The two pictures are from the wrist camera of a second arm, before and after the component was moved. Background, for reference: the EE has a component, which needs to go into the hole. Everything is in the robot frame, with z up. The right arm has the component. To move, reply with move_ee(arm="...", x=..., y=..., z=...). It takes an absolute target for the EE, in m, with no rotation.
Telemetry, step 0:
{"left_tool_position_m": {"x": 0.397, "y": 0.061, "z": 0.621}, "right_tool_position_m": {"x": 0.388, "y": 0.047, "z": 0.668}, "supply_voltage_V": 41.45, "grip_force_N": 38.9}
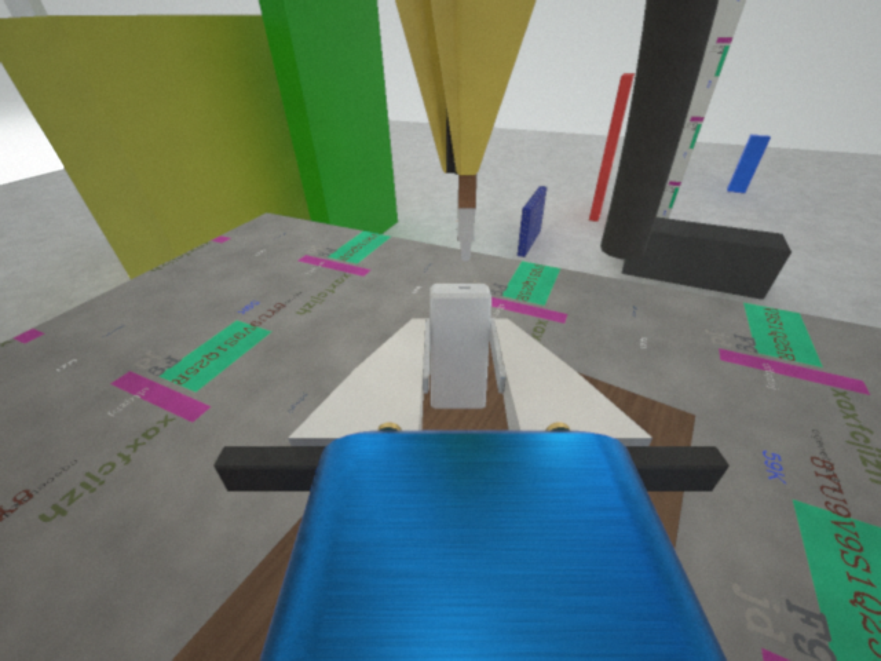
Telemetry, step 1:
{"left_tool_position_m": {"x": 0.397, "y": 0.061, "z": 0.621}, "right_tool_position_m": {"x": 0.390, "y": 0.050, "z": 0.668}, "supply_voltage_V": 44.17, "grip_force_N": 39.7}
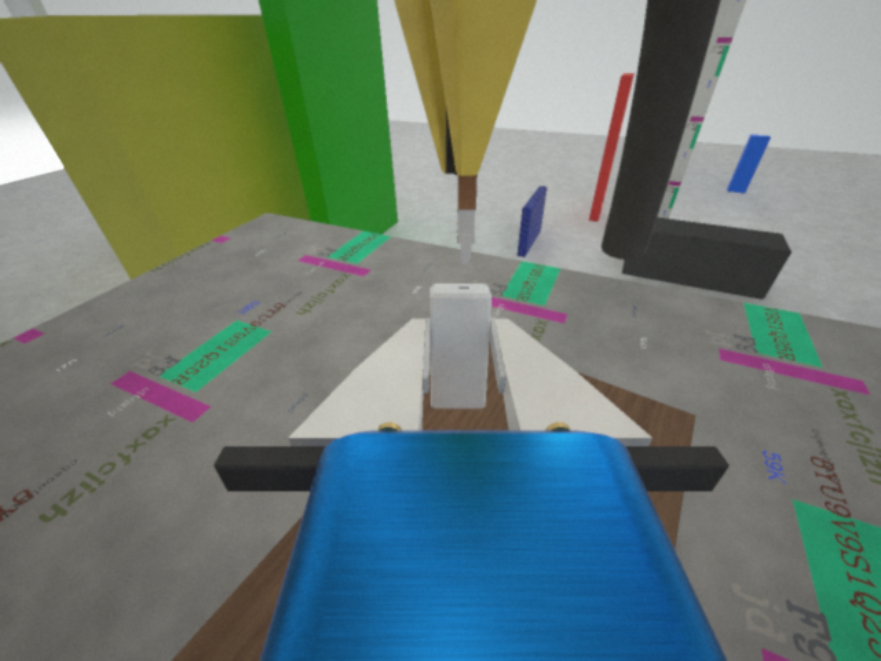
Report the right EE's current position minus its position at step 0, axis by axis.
{"x": 0.002, "y": 0.003, "z": 0.000}
